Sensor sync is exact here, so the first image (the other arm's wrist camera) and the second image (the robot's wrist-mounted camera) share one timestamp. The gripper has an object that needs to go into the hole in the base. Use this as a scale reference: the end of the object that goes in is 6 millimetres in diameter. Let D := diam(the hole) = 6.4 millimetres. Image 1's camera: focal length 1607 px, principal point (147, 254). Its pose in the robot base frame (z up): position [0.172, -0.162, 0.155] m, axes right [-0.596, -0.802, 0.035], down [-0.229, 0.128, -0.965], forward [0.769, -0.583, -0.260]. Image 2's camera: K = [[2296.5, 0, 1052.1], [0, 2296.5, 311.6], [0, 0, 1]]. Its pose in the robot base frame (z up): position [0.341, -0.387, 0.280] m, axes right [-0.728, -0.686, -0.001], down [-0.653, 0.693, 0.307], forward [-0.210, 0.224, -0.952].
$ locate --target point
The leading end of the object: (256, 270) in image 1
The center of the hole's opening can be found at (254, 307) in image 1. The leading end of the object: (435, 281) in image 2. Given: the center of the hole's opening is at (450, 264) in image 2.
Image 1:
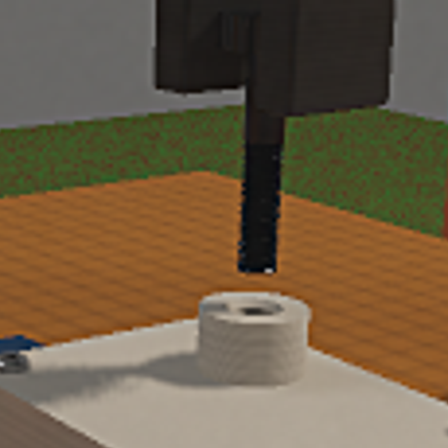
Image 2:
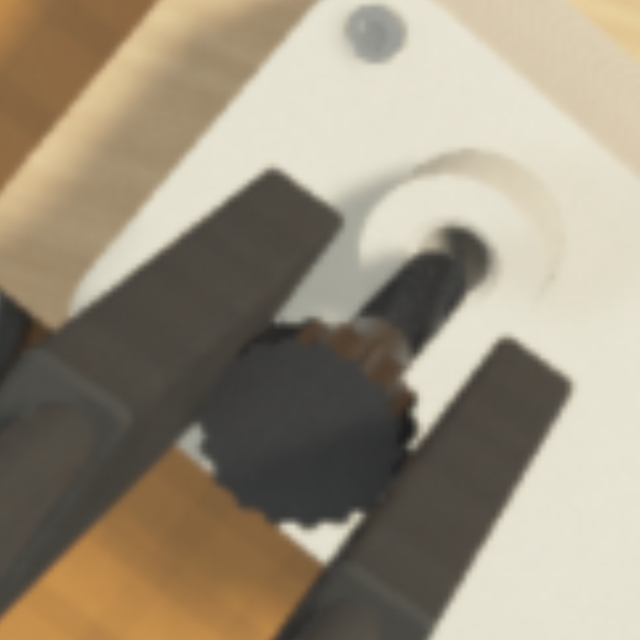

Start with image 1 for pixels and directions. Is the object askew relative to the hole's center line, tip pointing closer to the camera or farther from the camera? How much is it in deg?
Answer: 0°
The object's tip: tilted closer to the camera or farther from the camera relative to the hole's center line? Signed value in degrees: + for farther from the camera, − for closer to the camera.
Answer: 0
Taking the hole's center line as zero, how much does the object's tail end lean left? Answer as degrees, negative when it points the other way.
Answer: 0
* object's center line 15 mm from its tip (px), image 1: (262, 167)
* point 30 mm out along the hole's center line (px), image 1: (265, 101)
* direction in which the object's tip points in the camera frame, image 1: [-0.03, 0.97, 0.26]
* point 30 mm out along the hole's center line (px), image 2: (350, 379)
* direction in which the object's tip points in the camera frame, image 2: [0.00, -0.30, 0.95]
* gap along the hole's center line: 6 mm
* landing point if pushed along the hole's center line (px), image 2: (451, 262)
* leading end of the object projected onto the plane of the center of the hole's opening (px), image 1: (254, 307)
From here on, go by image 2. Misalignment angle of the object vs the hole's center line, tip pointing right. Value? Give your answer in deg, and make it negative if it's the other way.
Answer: 0
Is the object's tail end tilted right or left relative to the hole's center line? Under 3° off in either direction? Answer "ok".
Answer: ok
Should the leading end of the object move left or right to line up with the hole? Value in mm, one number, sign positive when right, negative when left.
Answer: 0
